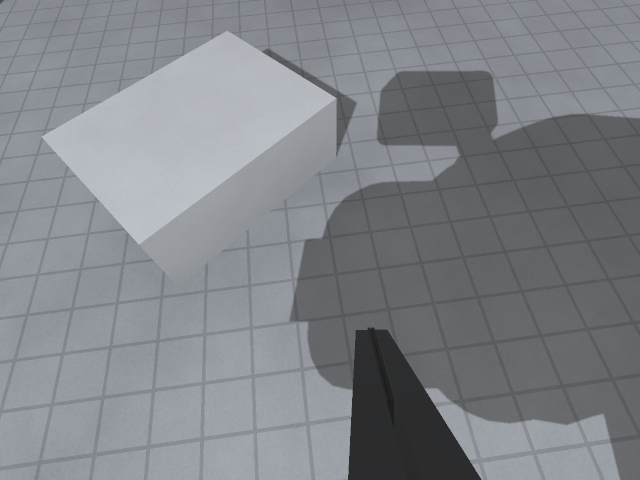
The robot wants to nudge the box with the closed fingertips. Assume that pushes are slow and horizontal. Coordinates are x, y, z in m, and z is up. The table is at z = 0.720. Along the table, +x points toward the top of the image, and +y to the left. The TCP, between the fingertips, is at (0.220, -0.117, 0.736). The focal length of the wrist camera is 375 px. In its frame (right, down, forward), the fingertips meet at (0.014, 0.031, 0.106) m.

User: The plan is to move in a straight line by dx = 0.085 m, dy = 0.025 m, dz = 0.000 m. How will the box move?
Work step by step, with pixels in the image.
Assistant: The push goes from (370, 349) to (294, 133).
In the image, it goes mostly up.
The center of mass is at (204, 148).
The push's line passes right of the center of mass.
Pushing up, right of the center of mass, turns it counterclockwise.
Answer: It slides, and turns counterclockwise by about 20° (seen from above).
